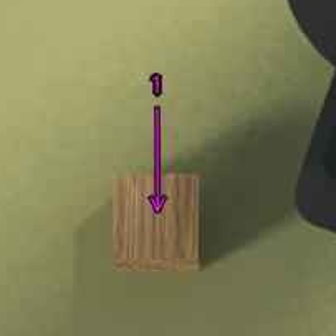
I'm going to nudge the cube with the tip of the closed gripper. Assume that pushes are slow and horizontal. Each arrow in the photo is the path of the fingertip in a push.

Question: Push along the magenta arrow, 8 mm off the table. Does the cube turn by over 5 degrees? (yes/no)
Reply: no
